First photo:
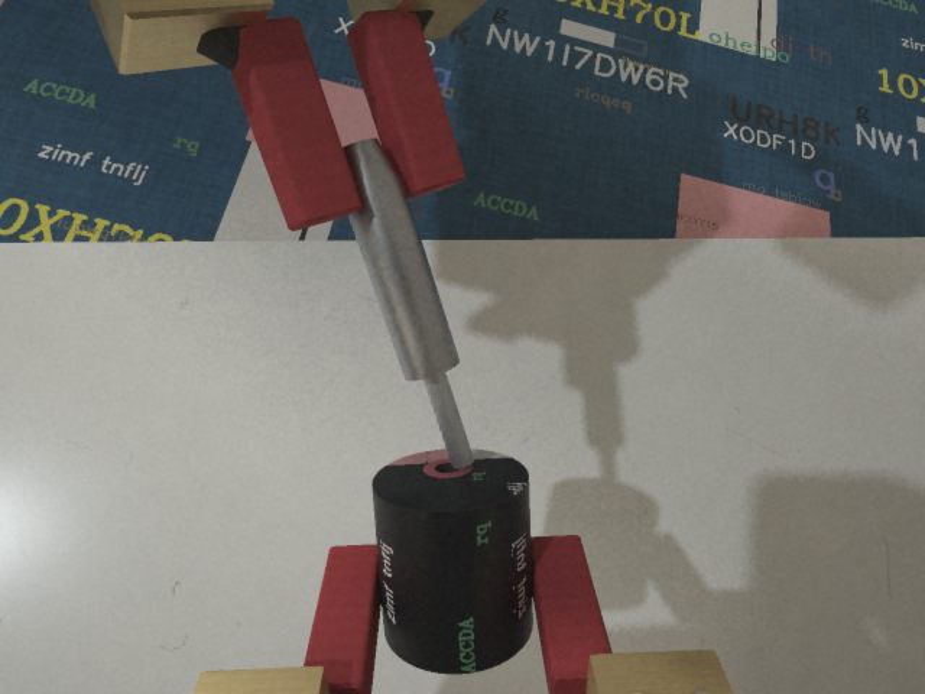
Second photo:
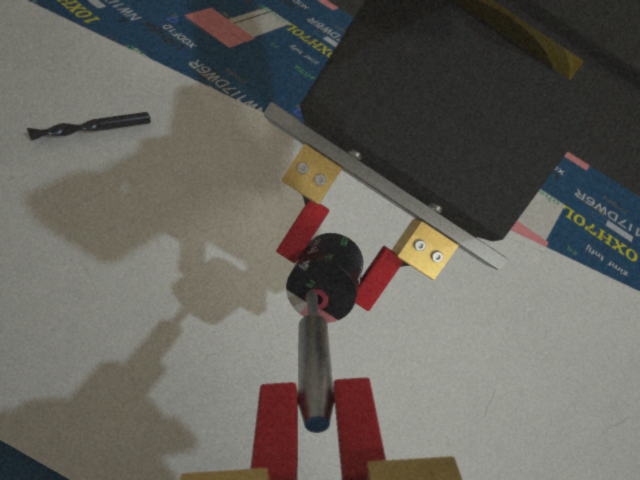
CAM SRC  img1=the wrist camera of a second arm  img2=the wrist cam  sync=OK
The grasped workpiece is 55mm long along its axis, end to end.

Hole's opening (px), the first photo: [448, 467]
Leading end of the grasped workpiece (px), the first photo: [464, 465]
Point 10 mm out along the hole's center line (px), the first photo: [445, 413]
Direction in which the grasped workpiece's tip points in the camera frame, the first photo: [0.30, 0.93, 0.22]
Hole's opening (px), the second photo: [316, 299]
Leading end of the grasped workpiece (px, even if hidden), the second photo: [311, 293]
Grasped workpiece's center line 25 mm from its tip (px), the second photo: [313, 340]
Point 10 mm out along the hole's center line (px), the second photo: [310, 314]
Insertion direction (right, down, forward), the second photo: [0.21, -0.39, 0.90]
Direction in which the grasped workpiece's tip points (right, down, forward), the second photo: [-0.03, -0.48, 0.88]
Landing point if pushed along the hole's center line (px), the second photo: [312, 292]
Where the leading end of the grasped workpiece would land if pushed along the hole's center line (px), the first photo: [464, 470]

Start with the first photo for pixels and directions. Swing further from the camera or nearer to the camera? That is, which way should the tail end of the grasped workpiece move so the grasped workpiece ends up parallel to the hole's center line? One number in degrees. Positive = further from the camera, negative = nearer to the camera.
2.5

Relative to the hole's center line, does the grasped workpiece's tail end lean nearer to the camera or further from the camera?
Nearer

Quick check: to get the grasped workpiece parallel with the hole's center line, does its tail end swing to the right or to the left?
Right

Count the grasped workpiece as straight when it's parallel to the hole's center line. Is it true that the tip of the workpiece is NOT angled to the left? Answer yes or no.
yes

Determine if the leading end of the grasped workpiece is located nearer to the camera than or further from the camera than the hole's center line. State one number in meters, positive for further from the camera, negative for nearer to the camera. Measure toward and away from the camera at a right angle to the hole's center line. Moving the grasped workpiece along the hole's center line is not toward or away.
-0.0014

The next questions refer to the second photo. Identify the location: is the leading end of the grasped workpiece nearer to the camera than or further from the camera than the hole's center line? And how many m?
0.0019 m nearer

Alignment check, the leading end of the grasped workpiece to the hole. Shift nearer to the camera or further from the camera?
Further
